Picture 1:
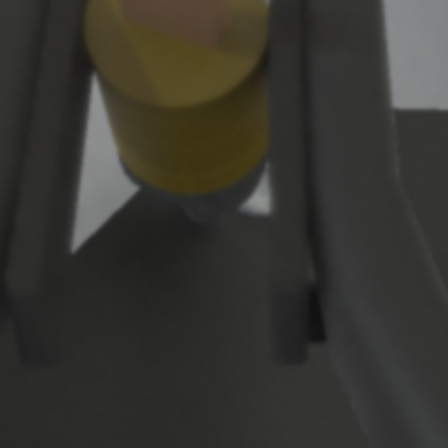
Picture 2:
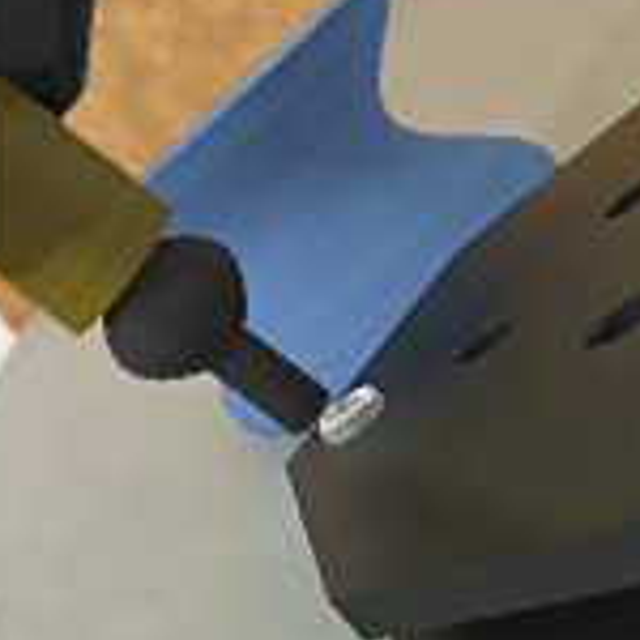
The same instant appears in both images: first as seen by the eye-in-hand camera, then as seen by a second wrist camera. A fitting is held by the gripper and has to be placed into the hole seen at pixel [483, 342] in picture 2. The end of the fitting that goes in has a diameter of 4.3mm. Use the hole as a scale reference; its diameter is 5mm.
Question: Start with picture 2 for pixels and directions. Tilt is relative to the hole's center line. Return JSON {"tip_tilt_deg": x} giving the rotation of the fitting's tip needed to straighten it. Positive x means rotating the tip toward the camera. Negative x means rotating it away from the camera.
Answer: {"tip_tilt_deg": 3.8}
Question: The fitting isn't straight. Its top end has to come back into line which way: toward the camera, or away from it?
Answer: away
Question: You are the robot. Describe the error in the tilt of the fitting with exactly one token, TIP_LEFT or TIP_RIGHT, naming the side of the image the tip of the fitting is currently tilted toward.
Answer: TIP_RIGHT
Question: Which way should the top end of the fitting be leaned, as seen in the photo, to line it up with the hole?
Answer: Right
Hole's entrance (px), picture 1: (314, 312)
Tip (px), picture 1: (207, 199)
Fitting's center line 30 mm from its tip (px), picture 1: (181, 48)
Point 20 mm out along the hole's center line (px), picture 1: (369, 264)
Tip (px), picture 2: (311, 413)
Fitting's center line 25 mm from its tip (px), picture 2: (52, 217)
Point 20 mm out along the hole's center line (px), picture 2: (314, 137)
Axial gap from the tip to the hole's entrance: 4 mm
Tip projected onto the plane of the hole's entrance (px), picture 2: (346, 453)
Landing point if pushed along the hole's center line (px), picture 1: (200, 211)
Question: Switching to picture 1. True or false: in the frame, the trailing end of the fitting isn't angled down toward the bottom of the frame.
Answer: True
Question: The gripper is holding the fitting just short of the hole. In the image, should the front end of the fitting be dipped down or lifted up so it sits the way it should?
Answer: up
